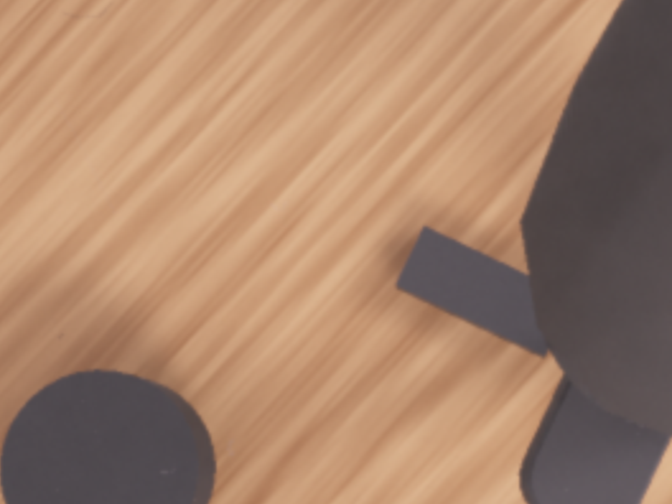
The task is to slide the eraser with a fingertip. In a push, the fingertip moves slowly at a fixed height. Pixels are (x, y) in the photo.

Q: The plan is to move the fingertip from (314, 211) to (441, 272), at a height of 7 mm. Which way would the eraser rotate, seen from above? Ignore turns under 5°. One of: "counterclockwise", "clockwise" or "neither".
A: neither
